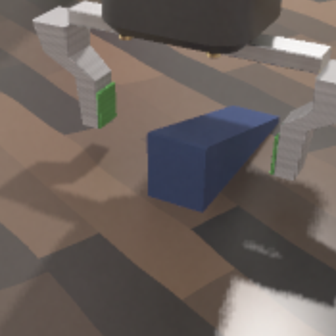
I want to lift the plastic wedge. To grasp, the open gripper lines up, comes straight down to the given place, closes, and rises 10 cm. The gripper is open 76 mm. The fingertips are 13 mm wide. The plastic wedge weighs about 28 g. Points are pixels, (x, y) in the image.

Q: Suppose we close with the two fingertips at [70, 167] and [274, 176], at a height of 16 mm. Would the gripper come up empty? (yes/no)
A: yes
